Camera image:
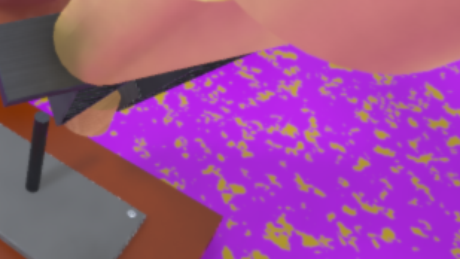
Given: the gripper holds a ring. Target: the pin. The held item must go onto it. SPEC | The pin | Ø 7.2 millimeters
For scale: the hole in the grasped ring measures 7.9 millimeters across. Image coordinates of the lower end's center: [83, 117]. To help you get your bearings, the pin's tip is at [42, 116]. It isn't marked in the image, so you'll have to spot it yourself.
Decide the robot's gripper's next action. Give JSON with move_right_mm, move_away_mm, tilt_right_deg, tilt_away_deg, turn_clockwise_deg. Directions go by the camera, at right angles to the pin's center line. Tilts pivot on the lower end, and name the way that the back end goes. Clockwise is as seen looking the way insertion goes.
{"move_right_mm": -18.0, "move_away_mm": 1.6, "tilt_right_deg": -7, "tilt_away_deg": -3, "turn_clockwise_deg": 0}
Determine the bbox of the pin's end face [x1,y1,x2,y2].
[34, 111, 50, 122]
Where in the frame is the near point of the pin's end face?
[41, 122]
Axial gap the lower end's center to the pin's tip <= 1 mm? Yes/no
no
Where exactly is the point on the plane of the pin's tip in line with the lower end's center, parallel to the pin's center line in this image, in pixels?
[81, 127]
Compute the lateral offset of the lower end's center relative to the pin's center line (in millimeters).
18.1
